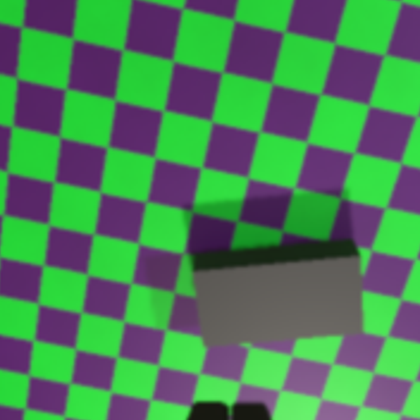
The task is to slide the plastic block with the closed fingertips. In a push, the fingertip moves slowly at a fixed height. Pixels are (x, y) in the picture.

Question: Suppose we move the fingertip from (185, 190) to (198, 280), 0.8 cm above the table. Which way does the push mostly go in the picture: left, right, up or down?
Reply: down

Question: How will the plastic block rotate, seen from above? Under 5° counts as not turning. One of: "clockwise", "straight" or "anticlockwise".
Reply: anticlockwise
